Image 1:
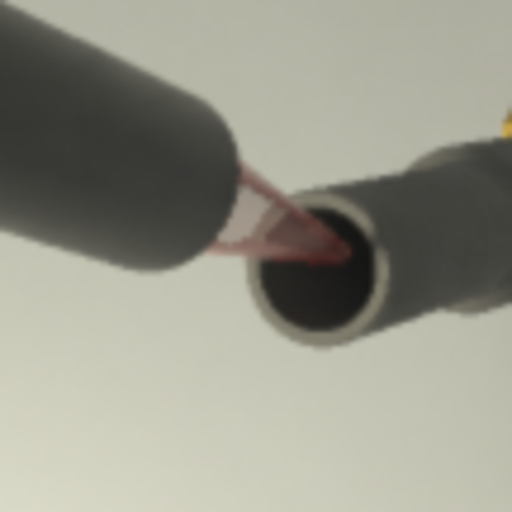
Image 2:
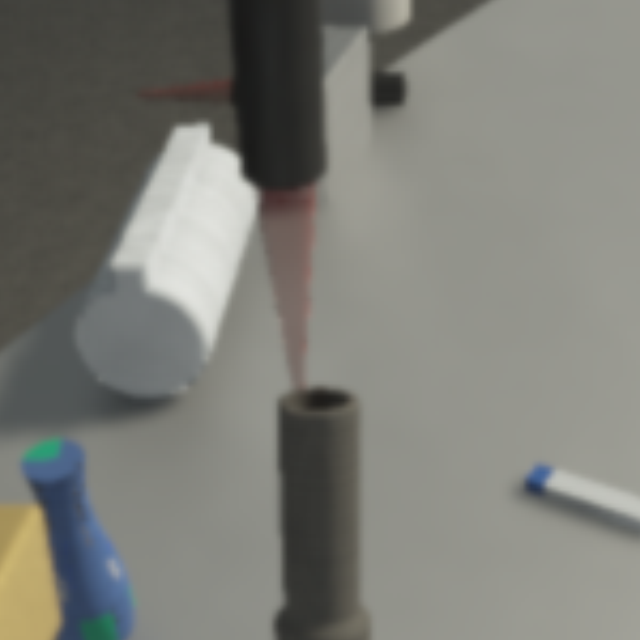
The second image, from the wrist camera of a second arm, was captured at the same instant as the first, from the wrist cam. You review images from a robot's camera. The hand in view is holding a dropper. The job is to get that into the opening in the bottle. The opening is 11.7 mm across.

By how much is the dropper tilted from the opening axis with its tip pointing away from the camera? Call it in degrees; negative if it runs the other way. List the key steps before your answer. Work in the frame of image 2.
If it were straight, the dropper would be seen about 71° from end-on
It's seen about 58° from end-on
Its tail end leans 71 - 58 = 13° toward the camera, so its tip points away from the camera
So: 13
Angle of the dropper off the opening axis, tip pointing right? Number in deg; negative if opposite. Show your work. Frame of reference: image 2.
Tip at (298, 387)
50 mm back along its center line: (280, 119)
If it were straight, that would be at (294, 102)
The difference has a component of 13.1 px left
At about 6.3 px/mm, that's 13.1 / 6.3 = 2.1 mm
Its tail end leans asin(2.1 / 50) = 2° that way, so its tip points right
So: 2
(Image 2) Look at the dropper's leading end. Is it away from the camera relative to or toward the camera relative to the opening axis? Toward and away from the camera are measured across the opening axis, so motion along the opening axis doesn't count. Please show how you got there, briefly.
Image 2: tip at (298, 387), opening at (318, 399)
Image 1: tip at (338, 252), opening at (317, 268)
Let g be the gap along the axis, d the offset away from image 2's camera, and s the offset to the right in image 2
s ≈ -3.4 mm
In image 2 it looks 2.1 mm out along the axis: 0.94 g + 0.34 d = 2.1
In image 1 it looks -0.9 mm across the axis (down is positive): 0.99 d - 0.11 s = -0.9
Solving: g = 2.7 mm, d = -1.3 mm
So: Toward
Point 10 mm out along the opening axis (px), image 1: (276, 279)
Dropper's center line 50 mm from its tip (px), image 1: (103, 159)
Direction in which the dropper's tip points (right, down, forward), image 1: [0.36, 0.21, 0.91]
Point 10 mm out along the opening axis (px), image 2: (317, 345)
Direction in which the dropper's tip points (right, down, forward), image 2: [-0.01, 0.77, 0.64]
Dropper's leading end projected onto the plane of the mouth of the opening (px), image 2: (298, 402)
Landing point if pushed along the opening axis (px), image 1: (349, 249)
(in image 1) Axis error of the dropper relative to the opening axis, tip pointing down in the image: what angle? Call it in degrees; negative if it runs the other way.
12
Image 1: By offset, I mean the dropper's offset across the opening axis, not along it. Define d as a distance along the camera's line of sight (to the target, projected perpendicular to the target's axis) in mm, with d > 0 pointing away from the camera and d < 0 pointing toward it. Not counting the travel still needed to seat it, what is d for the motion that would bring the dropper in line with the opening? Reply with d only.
3.6
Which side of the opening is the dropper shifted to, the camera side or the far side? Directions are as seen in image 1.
The camera side, 3.6 mm.
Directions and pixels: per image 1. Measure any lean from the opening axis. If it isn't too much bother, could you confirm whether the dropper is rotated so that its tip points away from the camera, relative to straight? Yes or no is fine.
Yes
